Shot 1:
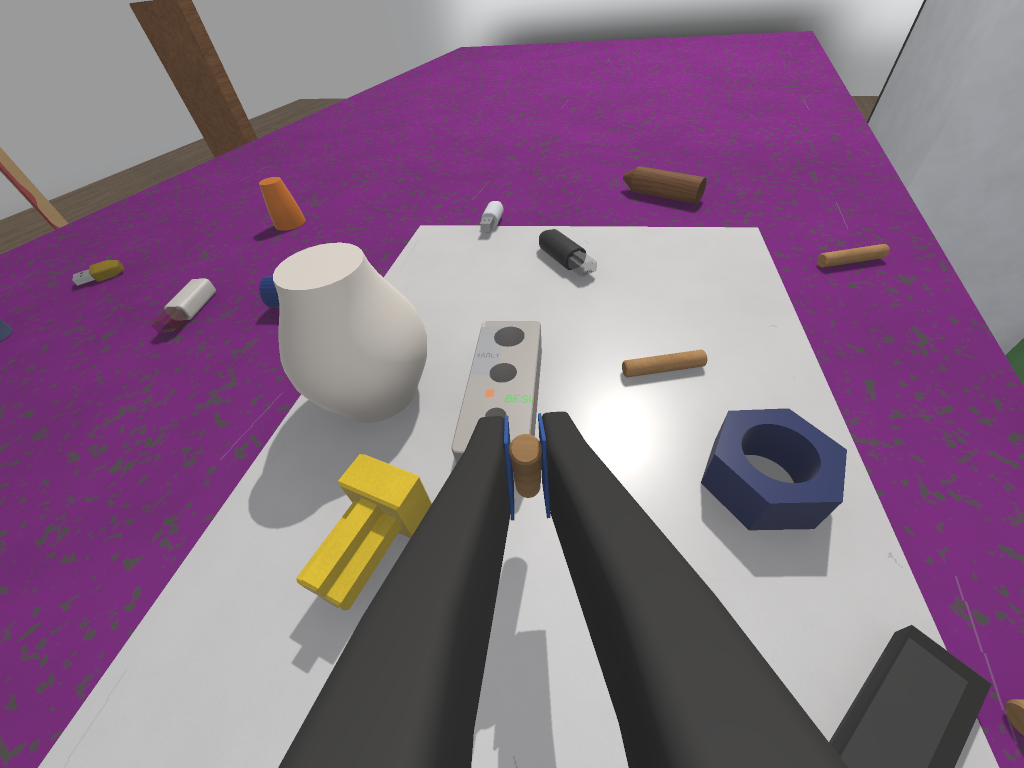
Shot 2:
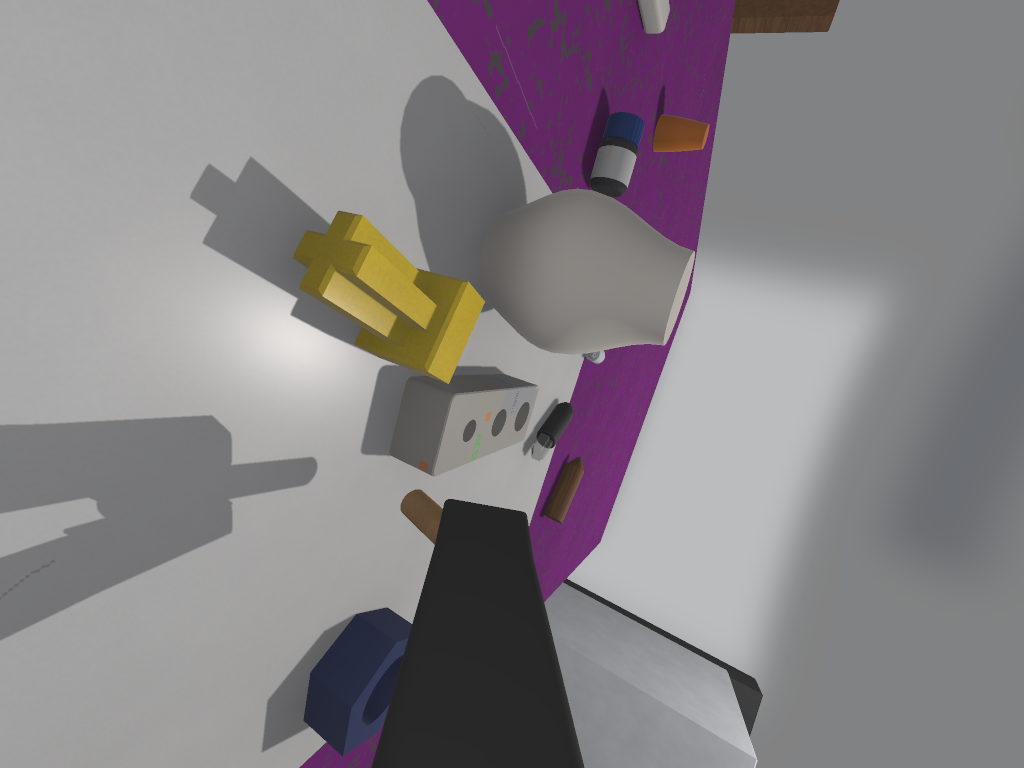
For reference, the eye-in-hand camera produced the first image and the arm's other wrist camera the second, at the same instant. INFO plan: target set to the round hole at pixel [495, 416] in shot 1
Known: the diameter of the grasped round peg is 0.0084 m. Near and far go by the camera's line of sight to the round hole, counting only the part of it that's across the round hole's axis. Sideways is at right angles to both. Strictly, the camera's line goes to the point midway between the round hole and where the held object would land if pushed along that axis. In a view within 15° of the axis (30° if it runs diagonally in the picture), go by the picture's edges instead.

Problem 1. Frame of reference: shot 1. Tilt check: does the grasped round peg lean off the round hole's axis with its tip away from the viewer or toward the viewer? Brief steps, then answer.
Tip at (528, 485)
30 mm back along its center line: (526, 459)
If it were straight, that would be at (522, 432)
The difference has a component of 24.3 px toward the viewer
At about 2.95 px/mm, that's 24.3 / 2.95 = 8.2 mm
Its back end leans asin(8.2 / 30) = 16° that way, so its tip points away from the viewer
Final answer: away
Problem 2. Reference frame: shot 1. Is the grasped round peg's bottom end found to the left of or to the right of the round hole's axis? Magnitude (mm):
right, 8.1 mm
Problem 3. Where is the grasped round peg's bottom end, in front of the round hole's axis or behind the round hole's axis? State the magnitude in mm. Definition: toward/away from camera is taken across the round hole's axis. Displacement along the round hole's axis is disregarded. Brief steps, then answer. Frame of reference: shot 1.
Shot 1: tip at (528, 485), round hole at (495, 416)
Shot 2: tip at (411, 500), round hole at (469, 430)
Let g be the gap along the axis, d the offset away from shot 1's camera, and s the offset to the right in shot 1
s ≈ 8.1 mm
In shot 1 it looks -25.3 mm out along the axis: 0.64 g + 0.77 d - 0.03 s = -25.3
In shot 2 it looks -7.8 mm out along the axis: 0.9 g + 0.37 d + 0.23 s = -7.8
Solving: g = 4.0 mm, d = -35.9 mm
Final answer: in front, 35.9 mm
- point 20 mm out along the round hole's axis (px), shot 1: (489, 382)
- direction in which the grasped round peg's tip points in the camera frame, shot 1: [0.05, 0.46, 0.89]
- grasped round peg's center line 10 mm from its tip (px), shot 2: (431, 519)
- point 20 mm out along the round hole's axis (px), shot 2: (516, 450)
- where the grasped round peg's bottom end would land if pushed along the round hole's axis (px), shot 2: (401, 495)
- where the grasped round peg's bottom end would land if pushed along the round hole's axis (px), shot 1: (528, 491)
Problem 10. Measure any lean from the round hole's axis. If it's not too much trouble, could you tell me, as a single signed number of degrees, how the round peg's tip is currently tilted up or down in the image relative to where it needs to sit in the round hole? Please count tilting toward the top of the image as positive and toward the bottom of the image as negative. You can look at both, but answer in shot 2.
+9°
